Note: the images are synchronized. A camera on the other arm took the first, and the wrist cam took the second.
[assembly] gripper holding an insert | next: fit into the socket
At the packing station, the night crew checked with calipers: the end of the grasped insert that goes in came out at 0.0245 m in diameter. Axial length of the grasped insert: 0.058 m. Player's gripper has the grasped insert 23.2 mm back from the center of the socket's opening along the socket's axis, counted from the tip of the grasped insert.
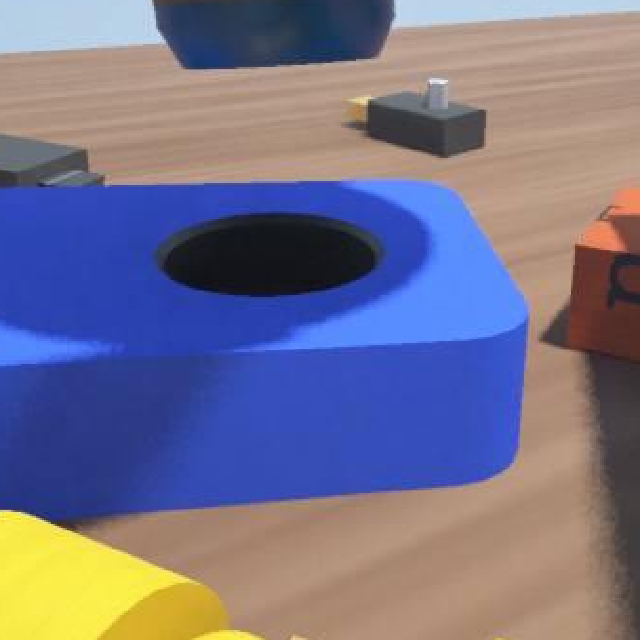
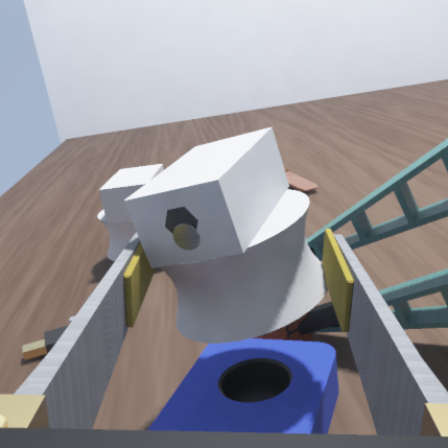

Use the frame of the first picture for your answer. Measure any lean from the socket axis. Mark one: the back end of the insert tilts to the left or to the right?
left
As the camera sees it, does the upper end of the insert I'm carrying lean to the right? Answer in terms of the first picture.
No
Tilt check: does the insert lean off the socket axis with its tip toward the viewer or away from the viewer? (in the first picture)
toward
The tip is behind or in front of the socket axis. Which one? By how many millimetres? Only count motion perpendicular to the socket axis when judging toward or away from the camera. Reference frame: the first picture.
in front, 4.7 mm
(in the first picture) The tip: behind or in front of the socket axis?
in front
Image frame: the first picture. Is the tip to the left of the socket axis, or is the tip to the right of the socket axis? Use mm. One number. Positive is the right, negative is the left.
+1.7
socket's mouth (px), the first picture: [271, 250]
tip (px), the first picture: [282, 62]
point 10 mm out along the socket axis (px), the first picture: [269, 169]
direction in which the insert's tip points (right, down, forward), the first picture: [0.05, 0.97, 0.23]
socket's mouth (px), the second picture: [254, 378]
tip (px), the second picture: [260, 320]
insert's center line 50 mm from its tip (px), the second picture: [213, 184]
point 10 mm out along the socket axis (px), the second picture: [251, 354]
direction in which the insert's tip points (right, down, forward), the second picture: [0.30, 0.88, 0.36]
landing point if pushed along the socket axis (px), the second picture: [268, 377]
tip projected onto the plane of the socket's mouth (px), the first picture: [287, 265]
